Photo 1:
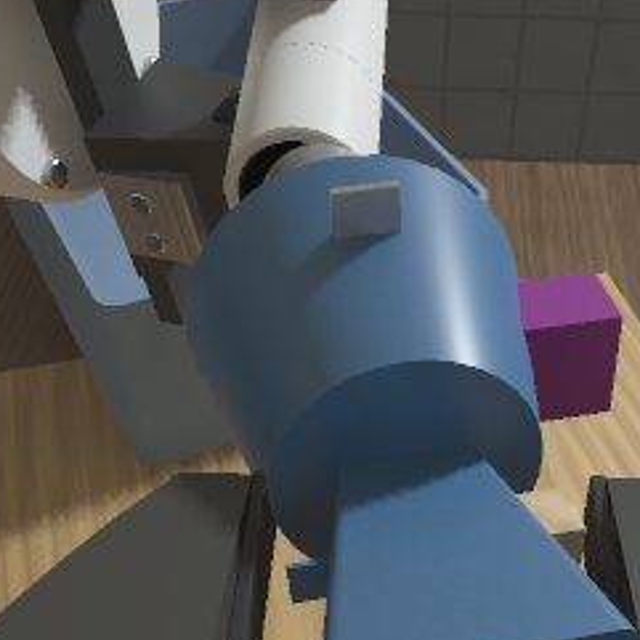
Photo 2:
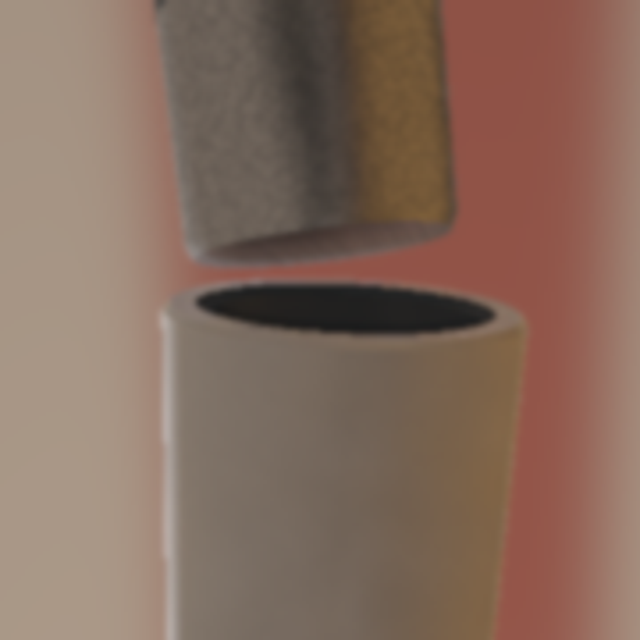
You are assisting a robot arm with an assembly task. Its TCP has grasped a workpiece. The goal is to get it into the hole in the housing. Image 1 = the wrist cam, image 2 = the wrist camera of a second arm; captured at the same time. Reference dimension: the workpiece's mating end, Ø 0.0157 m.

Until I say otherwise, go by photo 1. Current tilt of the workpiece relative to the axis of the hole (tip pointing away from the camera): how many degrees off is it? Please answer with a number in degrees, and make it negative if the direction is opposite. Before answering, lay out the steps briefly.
Tip at (318, 198)
50 mm back along its center line: (392, 428)
If it were straight, that would be at (285, 496)
The difference has a component of 65.4 px nearer to the camera
At about 6.13 px/mm, that's 65.4 / 6.13 = 10.7 mm
Its rear end leans asin(10.7 / 50) = 12° that way, so its tip points further from the camera
Final answer: 12
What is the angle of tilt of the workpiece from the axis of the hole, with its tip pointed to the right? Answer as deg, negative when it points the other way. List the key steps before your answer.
Tip at (318, 198)
50 mm back along its center line: (392, 428)
If it were straight, that would be at (285, 496)
The difference has a component of 93.6 px to the right
At about 9.69 px/mm, that's 93.6 / 9.69 = 9.7 mm
Its rear end leans asin(9.7 / 50) = 11° that way, so its tip points to the left
Final answer: -11
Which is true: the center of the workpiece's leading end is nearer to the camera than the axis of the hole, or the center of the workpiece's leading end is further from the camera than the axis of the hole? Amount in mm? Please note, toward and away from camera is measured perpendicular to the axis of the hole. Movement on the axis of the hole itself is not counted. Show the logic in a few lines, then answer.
Photo 1: tip at (318, 198), hole at (300, 196)
Photo 2: tip at (322, 246), hole at (345, 306)
Let g be the gap along the axis, d the offset away from photo 1's camera, and s the offset to the right in photo 1
s ≈ 2.4 mm
In photo 1 it looks -0.1 mm out along the axis: 0.61 g + 0.79 d - 0.01 s = -0.1
In photo 2 it looks 3.2 mm out along the axis: 0.99 g - 0.04 d + 0.15 s = 3.2
Solving: g = 2.8 mm, d = -2.2 mm
Final answer: Nearer, 2.2 mm
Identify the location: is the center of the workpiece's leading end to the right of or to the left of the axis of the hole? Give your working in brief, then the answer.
Tip at (318, 198), hole at (300, 196)
Gap along the axis ≈ 2.7 mm
Pushed straight in, it lands at (319, 185)
Its miss has a component of 18.0 px to the right
Scale that way ≈ 7.48 px/mm
Offset = 18.0 / 7.48 = 2.4 mm
Final answer: Right
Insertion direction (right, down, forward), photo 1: [0.01, -0.83, 0.56]
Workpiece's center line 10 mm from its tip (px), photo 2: (302, 52)
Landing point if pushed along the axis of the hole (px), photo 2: (320, 296)
